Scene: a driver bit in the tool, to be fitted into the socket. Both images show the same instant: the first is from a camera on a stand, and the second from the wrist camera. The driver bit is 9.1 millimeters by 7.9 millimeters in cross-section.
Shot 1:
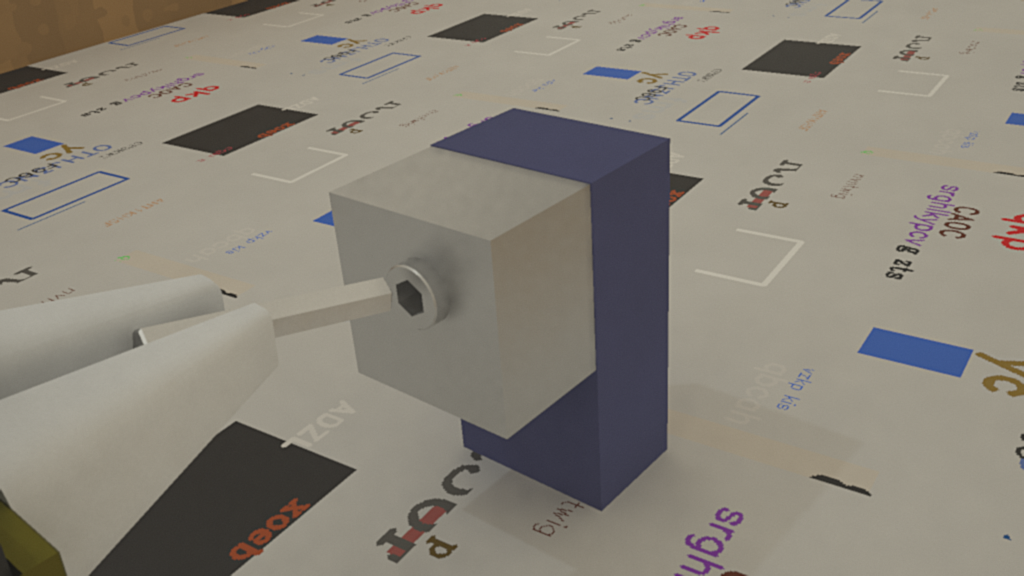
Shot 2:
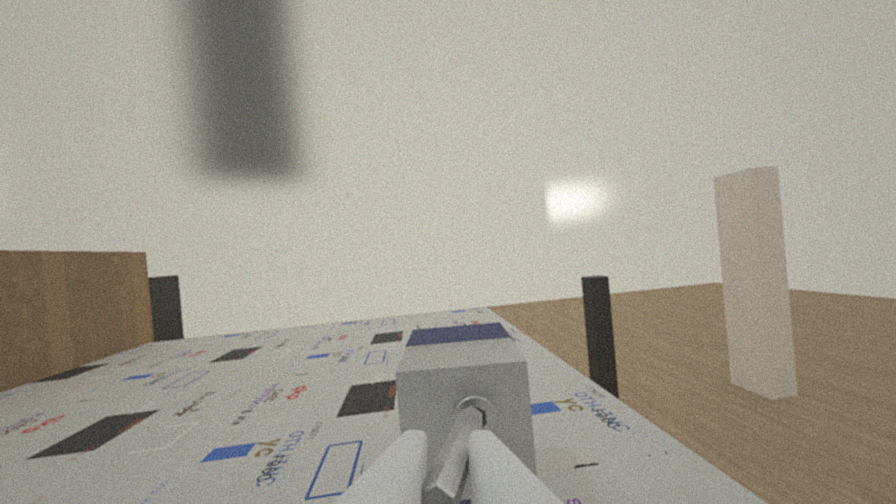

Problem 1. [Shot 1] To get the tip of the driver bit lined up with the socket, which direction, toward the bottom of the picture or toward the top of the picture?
Down
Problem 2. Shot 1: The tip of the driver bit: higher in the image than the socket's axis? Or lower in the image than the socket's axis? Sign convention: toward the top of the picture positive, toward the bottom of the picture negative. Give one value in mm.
3.8
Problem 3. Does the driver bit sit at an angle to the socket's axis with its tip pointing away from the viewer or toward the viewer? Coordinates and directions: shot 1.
Toward
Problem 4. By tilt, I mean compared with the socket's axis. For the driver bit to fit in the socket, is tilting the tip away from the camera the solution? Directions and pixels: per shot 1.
Yes
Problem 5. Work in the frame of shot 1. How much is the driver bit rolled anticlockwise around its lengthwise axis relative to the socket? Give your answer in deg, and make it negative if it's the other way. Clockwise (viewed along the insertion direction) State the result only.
-5
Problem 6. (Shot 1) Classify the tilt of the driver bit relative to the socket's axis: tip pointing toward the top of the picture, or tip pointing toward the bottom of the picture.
Down
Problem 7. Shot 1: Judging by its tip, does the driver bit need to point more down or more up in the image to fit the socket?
up
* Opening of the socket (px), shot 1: (409, 298)
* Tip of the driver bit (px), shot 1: (383, 294)
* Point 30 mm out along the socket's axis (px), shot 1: (312, 354)
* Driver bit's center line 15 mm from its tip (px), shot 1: (327, 307)
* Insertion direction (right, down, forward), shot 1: [0.64, -0.40, 0.66]
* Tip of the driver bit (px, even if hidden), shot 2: (471, 418)
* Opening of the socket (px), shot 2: (475, 418)
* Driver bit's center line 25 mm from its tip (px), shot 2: (460, 444)
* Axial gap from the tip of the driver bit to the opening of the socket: 6.3 mm
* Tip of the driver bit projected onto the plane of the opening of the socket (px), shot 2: (470, 410)
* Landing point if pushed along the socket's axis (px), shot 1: (403, 283)
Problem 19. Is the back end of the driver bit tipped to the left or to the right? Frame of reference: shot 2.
left
